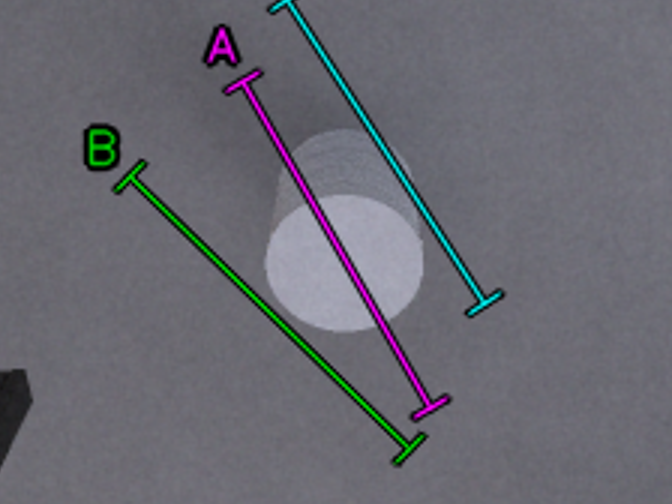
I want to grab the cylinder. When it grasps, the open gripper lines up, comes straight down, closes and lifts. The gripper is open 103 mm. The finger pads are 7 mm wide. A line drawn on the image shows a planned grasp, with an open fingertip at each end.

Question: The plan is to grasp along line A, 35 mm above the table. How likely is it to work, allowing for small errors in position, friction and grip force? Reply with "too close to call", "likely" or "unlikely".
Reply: likely
